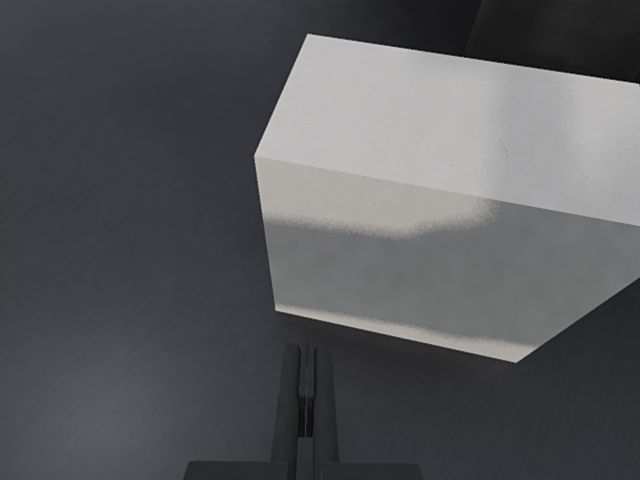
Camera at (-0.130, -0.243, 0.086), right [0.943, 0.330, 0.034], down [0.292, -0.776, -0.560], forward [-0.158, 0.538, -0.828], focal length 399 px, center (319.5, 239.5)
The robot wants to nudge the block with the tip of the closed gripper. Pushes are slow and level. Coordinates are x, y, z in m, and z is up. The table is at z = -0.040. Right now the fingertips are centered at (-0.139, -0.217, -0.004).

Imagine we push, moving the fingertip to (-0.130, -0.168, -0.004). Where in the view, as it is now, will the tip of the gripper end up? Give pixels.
(395, 212)

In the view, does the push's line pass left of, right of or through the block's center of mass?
Left of it

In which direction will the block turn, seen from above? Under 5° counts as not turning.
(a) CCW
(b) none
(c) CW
c
